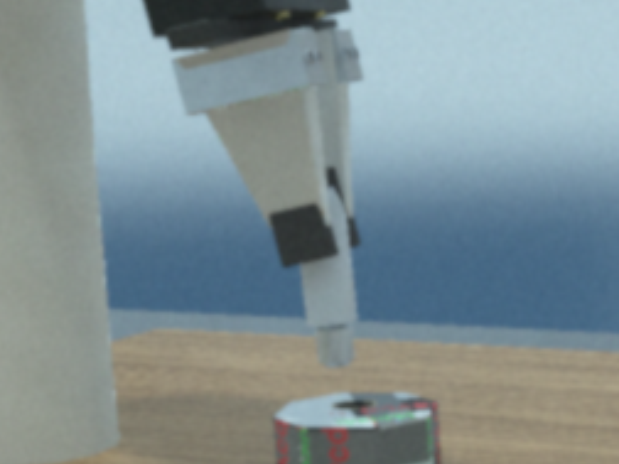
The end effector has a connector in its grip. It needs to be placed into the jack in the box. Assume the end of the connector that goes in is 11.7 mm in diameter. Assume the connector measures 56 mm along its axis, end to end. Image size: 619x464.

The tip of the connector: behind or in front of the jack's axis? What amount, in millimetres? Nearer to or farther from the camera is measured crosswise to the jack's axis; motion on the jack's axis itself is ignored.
Hard to tell from this view: probably between 2.0 mm behind and 18.0 mm behind. I'd look again from closer, or from another side.
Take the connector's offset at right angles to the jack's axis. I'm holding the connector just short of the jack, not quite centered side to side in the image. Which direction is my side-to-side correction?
Rightward.
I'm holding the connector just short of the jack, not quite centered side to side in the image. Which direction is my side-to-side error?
Leftward.
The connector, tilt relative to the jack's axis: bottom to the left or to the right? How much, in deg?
Right, 3°
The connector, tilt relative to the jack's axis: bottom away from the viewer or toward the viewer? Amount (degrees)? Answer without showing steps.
Toward, 1°
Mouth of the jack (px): (354, 404)
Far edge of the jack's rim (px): (353, 400)
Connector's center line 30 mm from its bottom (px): (326, 271)
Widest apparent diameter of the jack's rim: 39 px
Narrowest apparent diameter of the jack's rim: 8 px
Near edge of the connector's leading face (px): (337, 367)
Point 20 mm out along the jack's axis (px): (350, 342)
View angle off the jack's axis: 78°
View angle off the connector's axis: 80°
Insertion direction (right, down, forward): [0.02, 0.98, 0.22]
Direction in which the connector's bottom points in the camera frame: [0.07, 0.98, 0.21]
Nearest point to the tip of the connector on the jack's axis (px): (351, 368)
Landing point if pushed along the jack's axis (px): (339, 401)
